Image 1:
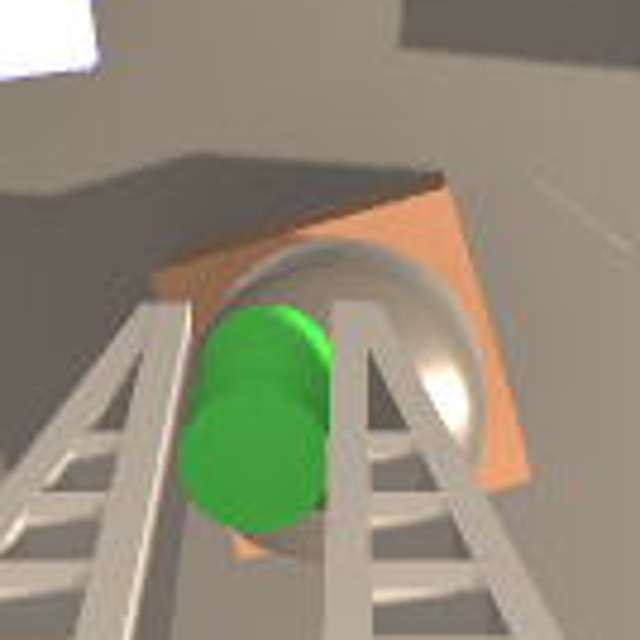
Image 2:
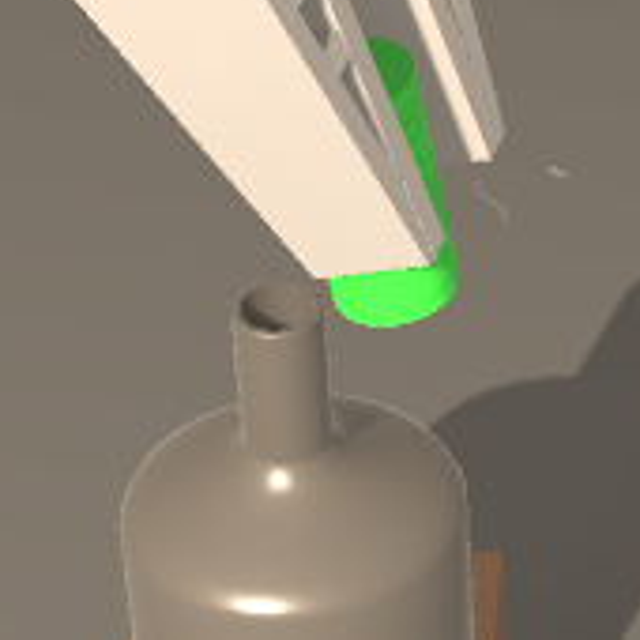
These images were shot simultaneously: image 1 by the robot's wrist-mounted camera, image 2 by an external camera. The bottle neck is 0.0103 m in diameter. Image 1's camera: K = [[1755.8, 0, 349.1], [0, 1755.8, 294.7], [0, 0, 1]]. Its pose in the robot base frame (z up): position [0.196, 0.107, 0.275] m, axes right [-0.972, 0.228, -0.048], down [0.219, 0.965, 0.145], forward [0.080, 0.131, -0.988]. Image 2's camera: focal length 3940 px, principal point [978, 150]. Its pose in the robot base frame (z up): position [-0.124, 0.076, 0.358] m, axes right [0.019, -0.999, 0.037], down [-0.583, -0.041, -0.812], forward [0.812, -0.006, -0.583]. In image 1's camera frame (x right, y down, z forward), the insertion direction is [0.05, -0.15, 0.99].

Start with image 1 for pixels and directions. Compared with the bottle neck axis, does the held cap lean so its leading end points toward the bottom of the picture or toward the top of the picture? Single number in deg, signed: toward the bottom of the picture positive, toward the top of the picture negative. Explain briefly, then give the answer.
Leading end at [267, 366]
20 mm back along its center line: [259, 427]
If it were straight, that would be at [248, 404]
The difference has a component of 23.5 px toward the bottom of the picture
At about 10.04 px/mm, that's 23.5 / 10.04 = 2.3 mm
Its rear end leans asin(2.3 / 20) = 7° that way, so its leading end points toward the top of the picture
Final answer: -7

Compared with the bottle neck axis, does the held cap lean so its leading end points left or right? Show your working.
Leading end at [267, 366]
20 mm back along its center line: [259, 427]
If it were straight, that would be at [248, 404]
The difference has a component of 10.8 px right
At about 10.21 px/mm, that's 10.8 / 10.21 = 1.1 mm
Its rear end leans asin(1.1 / 20) = 3° that way, so its leading end points left
Final answer: left

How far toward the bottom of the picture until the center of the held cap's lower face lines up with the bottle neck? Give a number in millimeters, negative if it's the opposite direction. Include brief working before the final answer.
Leading end at [267, 366], bottle neck at [315, 472]
Gap along the axis ≈ 1.8 mm
Pushed straight on, it lands at [269, 363]
Its miss has a component of 108.9 px toward the top of the picture
Scale that way ≈ 8.89 px/mm
Offset = 108.9 / 8.89 = 12.2 mm
Final answer: 12.2
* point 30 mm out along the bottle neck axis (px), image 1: [293, 551]
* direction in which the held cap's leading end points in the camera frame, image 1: [-0.01, -0.26, 0.97]
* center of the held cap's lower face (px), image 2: [396, 287]
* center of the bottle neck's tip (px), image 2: [277, 307]
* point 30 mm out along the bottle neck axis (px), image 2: [258, 85]
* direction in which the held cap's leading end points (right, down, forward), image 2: [0.09, 0.80, 0.60]
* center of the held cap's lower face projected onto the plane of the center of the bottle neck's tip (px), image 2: [397, 300]
